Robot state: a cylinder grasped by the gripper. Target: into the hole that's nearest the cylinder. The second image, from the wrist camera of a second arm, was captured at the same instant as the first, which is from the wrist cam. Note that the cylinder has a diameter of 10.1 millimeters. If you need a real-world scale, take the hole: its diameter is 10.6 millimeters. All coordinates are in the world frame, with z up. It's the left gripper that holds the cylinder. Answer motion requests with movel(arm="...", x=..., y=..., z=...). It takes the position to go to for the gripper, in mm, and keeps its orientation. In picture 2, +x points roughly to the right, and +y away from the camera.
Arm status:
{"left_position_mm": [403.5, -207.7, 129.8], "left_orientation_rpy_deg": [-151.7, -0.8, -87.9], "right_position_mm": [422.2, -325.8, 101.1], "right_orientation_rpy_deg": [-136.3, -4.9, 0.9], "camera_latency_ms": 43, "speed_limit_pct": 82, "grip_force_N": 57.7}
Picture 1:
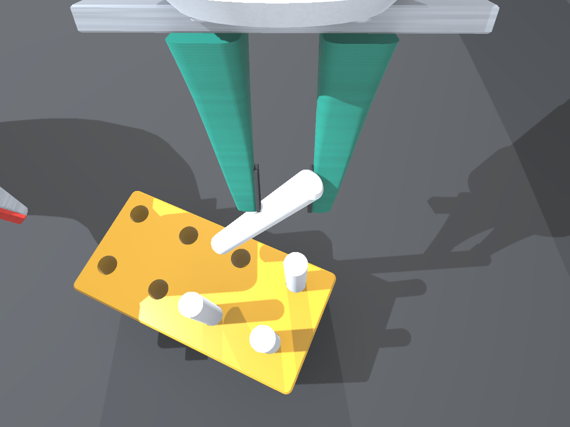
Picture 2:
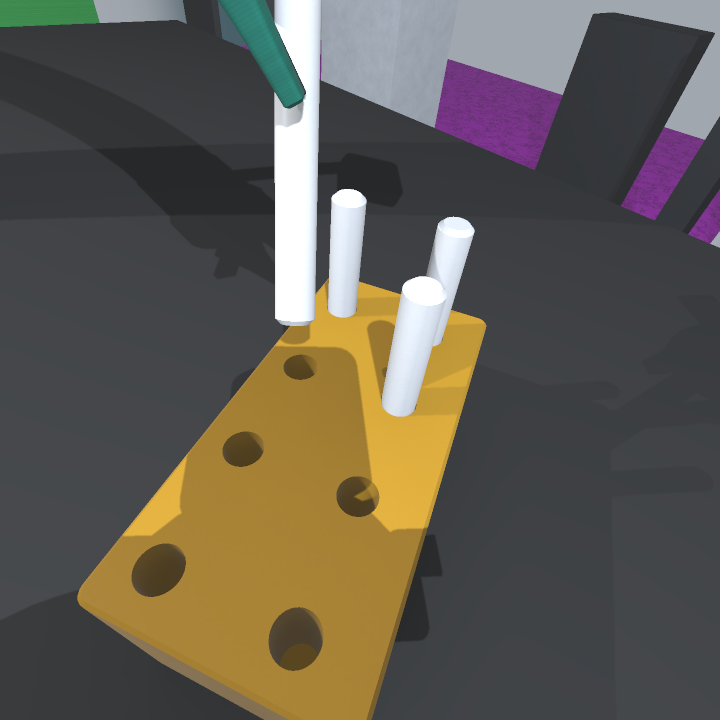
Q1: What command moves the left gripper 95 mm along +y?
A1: movel(arm="left", x=403.5, y=-112.7, z=129.8)
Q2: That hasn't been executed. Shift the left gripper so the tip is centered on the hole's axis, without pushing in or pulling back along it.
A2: movel(arm="left", x=403.8, y=-201.3, z=129.8)
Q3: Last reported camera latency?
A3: 43 ms
